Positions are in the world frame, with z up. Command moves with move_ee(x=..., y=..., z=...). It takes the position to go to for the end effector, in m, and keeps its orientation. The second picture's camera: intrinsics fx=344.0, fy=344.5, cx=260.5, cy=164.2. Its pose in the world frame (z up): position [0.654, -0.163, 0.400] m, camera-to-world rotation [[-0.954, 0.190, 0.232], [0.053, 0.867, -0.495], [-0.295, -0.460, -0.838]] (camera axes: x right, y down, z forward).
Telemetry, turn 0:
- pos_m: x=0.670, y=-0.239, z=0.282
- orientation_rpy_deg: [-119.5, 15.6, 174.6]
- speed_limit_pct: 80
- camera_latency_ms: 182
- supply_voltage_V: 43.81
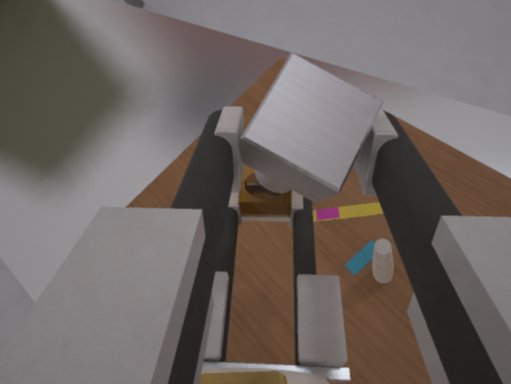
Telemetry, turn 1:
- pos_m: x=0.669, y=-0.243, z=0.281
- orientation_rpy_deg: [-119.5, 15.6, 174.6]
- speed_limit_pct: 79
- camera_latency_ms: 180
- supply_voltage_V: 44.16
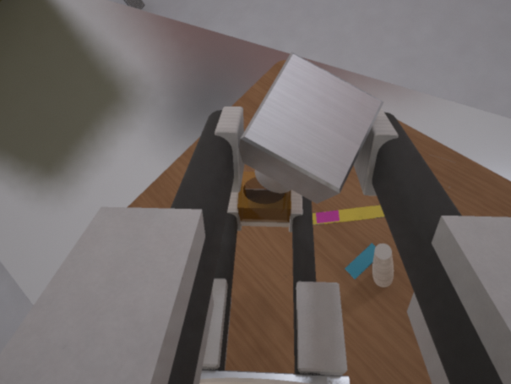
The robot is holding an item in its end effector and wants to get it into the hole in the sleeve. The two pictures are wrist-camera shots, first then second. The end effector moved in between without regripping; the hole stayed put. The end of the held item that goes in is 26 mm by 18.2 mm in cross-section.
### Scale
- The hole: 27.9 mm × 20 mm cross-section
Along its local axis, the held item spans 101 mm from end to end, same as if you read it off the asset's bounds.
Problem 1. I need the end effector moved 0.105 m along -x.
move_ee(x=0.564, y=-0.243, z=0.281)

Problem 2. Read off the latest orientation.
[-119.5, 15.6, 174.6]

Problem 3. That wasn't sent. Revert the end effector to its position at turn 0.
move_ee(x=0.670, y=-0.239, z=0.282)
